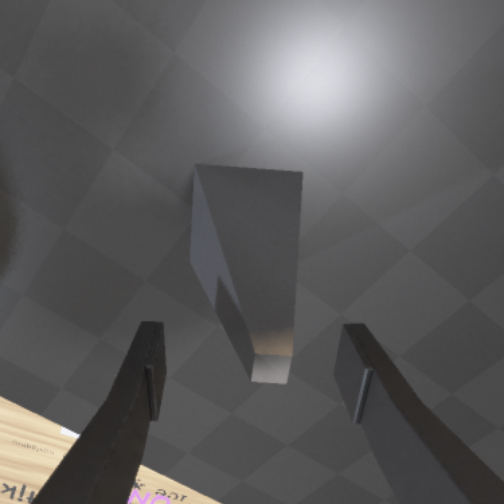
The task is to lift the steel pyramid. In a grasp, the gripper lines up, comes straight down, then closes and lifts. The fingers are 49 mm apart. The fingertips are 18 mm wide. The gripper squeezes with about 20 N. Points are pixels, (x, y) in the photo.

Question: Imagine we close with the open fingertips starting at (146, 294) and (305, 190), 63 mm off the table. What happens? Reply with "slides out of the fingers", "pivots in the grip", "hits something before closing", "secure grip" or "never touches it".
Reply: slides out of the fingers
